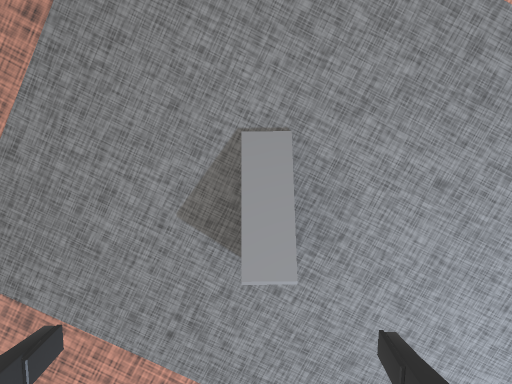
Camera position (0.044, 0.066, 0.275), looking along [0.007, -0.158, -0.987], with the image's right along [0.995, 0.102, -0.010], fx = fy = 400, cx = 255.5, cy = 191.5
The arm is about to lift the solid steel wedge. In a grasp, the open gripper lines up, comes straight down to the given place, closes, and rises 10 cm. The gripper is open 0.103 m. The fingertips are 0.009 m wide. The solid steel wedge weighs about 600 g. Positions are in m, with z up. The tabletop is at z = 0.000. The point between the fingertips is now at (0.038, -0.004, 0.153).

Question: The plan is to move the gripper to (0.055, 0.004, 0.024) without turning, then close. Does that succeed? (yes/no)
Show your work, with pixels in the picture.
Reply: Open fingertips: (187, 224) and (348, 227)
Their height above the table: 0.024 m
Way in: clear.
The fingers overlap it by 0.010 m from their tips.
Width at the pads: 0.033 m
Once gripped, the pads press on it head-on.
Weight: about 600 g
Center of mass: (267, 220), 0.002 m horizontally from the middle of where it's gripped
The pads can hold that.
Answer: yes

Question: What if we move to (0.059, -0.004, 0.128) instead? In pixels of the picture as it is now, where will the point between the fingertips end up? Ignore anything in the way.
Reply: (278, 310)

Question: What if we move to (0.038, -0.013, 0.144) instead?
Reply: (220, 349)

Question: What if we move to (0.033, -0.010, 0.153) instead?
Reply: (202, 356)
